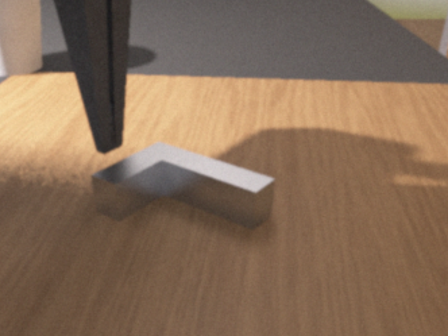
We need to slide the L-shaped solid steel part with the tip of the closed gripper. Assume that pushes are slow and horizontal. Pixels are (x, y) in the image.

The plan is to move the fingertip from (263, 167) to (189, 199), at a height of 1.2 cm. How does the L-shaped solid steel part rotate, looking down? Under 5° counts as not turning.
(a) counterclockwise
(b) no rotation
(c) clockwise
c
